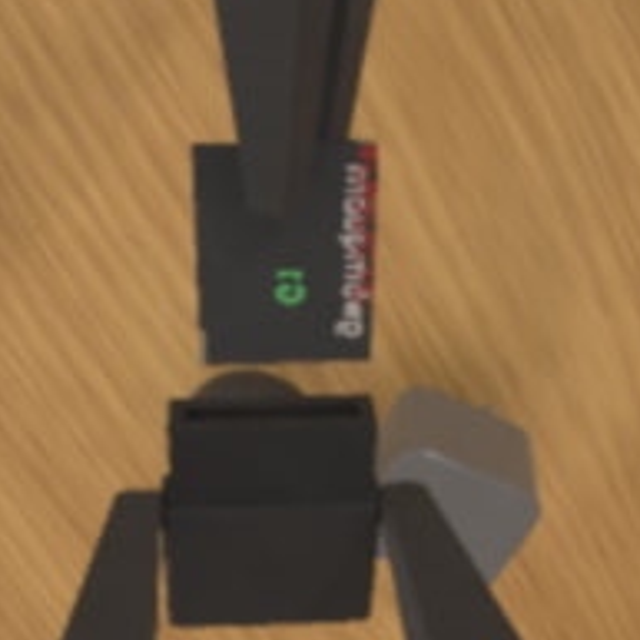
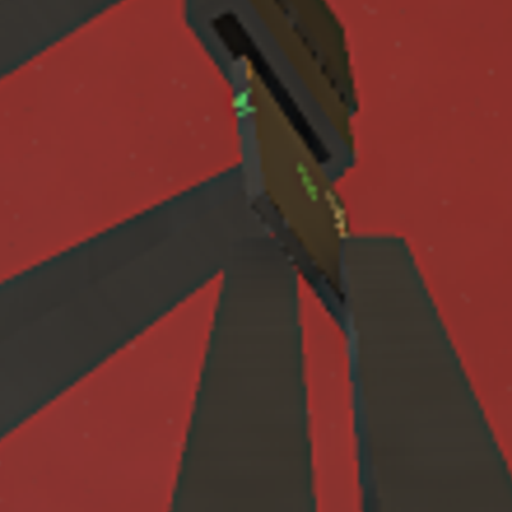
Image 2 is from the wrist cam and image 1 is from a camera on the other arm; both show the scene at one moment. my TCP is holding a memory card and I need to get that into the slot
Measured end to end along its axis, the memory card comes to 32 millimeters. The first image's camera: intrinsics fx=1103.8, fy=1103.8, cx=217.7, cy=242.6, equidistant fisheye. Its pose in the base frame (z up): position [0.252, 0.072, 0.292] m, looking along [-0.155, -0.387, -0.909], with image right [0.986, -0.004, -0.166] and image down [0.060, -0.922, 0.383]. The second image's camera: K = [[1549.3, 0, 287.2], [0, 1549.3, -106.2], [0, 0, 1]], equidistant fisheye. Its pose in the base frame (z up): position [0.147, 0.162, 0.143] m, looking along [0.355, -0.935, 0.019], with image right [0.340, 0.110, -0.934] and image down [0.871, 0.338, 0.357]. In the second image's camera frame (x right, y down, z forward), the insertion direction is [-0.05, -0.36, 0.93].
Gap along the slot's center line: 8 mm
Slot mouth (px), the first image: (271, 412)
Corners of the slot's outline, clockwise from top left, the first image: (184, 407), (357, 403), (359, 415), (184, 420)
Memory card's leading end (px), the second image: (287, 133)
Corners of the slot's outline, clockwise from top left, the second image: (209, 22), (231, 9), (332, 158), (311, 169)
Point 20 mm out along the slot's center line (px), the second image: (280, 174)

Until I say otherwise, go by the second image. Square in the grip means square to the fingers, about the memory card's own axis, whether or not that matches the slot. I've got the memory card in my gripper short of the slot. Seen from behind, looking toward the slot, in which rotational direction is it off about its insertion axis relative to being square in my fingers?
Counter-clockwise

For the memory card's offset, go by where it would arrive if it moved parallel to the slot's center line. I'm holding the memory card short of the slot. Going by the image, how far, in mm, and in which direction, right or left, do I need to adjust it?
1 mm, left
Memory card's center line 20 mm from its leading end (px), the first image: (285, 229)

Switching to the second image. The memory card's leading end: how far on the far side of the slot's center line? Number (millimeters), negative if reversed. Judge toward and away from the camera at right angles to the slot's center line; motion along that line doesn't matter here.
1
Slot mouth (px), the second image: (272, 92)
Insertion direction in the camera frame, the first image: [0.01, 0.90, 0.44]
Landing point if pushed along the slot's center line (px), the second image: (284, 100)
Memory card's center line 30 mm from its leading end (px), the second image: (312, 266)
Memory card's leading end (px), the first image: (285, 360)
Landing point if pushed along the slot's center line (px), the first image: (284, 409)
